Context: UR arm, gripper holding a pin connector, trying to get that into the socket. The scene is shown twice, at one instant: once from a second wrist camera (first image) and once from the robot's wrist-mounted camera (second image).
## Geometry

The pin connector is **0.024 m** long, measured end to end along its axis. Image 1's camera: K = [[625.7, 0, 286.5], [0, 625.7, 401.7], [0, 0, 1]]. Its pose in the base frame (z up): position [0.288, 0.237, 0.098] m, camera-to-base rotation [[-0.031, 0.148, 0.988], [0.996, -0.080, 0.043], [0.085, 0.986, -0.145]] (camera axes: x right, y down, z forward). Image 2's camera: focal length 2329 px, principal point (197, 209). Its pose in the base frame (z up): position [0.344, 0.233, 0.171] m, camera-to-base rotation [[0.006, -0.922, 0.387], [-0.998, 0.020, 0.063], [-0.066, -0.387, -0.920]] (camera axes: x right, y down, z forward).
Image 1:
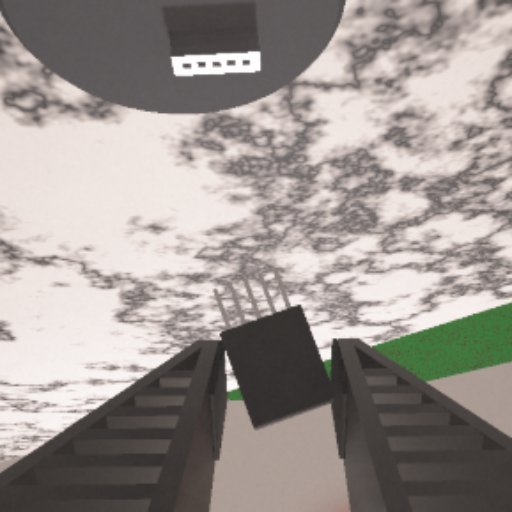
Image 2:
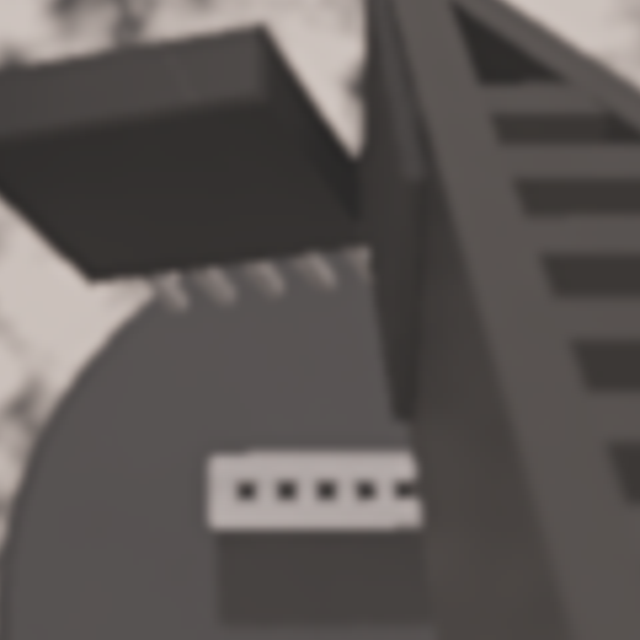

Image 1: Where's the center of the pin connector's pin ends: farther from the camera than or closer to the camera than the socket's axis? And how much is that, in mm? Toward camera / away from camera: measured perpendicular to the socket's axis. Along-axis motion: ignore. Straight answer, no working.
1.1 mm closer

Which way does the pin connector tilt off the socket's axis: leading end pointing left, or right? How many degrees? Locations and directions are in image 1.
15.4° left

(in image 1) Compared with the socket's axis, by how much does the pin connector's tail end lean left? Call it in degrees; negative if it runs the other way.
-15.4

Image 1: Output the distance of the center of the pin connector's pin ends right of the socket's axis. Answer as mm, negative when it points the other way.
1.9

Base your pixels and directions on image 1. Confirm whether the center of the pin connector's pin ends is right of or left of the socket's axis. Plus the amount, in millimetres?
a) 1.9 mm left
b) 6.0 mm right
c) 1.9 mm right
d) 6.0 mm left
c
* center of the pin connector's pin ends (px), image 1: (244, 278)
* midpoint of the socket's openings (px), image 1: (216, 64)
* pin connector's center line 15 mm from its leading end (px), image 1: (276, 364)
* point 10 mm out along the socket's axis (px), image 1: (220, 117)
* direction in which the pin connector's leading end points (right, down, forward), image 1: [-0.35, -0.93, 0.12]
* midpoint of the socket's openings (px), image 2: (326, 490)
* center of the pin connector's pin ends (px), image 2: (276, 289)
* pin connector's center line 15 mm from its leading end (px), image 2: (173, 168)
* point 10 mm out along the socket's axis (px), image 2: (323, 444)
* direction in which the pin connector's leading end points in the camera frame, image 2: [0.33, 0.38, 0.87]
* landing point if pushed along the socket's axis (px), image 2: (296, 506)
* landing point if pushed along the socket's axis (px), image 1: (227, 59)

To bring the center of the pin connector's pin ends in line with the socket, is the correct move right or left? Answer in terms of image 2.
right

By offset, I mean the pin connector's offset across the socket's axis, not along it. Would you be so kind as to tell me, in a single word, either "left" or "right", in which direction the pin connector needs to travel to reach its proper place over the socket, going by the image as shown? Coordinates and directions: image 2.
right

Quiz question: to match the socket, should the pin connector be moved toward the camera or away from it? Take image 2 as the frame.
Away from it

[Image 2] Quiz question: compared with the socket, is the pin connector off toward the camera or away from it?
Toward it
